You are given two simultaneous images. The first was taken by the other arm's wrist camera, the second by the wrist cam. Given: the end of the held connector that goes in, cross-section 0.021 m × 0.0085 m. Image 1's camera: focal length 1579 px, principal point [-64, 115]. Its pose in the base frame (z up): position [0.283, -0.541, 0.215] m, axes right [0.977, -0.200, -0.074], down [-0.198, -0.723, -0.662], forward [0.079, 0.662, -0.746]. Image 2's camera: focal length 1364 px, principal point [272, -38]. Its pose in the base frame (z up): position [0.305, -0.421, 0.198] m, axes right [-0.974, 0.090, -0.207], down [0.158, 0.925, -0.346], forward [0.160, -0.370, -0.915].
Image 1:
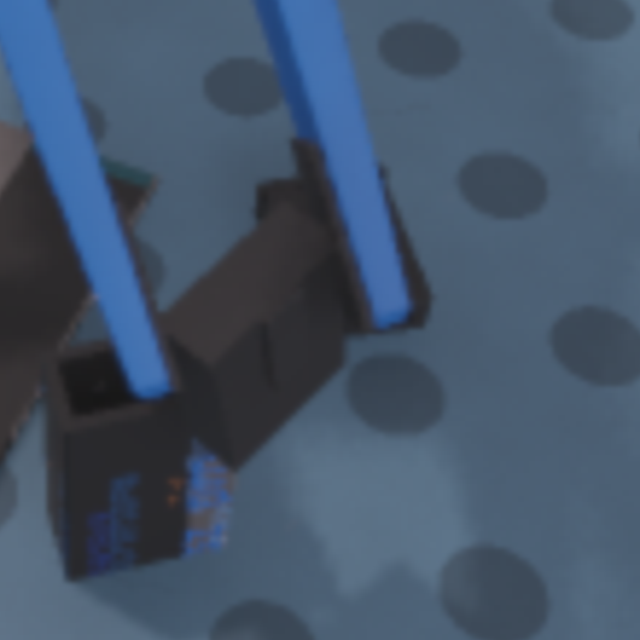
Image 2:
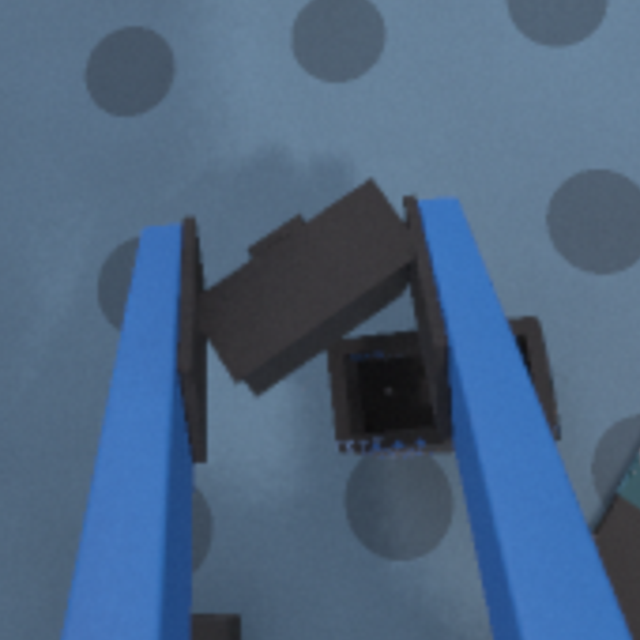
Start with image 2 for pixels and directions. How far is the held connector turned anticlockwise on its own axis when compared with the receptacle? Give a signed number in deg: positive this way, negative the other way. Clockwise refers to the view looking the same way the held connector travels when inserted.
29
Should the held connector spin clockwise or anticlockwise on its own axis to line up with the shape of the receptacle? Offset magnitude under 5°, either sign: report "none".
clockwise
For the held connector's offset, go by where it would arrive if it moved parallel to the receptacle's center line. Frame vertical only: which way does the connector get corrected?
Toward the bottom
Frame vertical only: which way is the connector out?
Toward the top
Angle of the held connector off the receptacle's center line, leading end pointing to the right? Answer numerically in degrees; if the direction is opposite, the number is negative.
-9
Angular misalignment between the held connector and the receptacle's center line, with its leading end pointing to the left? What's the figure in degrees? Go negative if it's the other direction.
9
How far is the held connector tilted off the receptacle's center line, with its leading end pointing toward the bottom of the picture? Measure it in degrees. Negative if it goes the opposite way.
1
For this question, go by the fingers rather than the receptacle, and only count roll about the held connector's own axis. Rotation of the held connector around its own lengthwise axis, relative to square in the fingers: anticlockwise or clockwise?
anticlockwise
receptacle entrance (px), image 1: [142, 372]
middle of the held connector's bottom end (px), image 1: [266, 400]
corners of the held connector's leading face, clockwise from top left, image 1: [186, 434], [296, 329], [346, 366], [235, 475]
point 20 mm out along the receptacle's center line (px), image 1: [146, 285]
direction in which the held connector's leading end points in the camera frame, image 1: [0.23, 0.62, 0.75]
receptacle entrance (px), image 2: [438, 384]
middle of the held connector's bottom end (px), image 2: [310, 315]
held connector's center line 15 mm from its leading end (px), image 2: [308, 297]
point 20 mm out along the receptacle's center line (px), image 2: [419, 372]
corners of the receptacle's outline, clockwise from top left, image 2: [342, 354], [525, 333], [538, 415], [351, 435]
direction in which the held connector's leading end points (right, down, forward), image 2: [0.04, 0.37, 0.93]
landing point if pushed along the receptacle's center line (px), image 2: [313, 317]
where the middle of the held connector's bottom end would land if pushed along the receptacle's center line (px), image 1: [265, 408]
